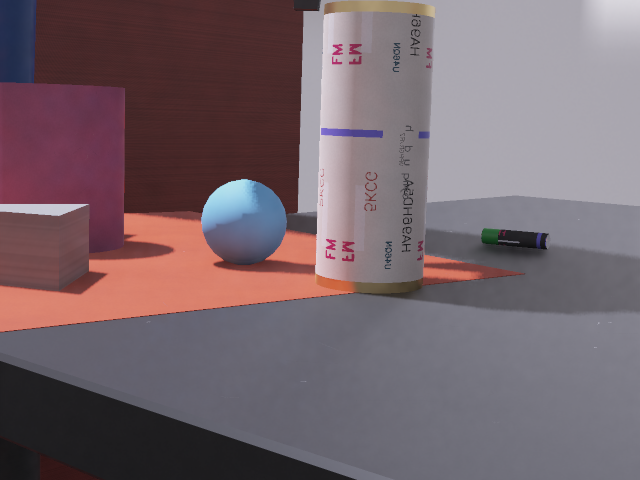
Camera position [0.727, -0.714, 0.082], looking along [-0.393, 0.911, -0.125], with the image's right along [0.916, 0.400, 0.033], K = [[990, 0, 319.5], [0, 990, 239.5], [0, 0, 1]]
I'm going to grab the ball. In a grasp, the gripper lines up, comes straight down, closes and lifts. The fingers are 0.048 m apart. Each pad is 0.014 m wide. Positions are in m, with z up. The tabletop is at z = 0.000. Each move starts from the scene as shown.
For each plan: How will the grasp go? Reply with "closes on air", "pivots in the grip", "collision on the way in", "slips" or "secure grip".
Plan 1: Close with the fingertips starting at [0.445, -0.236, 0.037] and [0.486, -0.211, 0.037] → slips
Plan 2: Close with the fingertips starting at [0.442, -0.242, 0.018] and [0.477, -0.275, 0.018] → slips
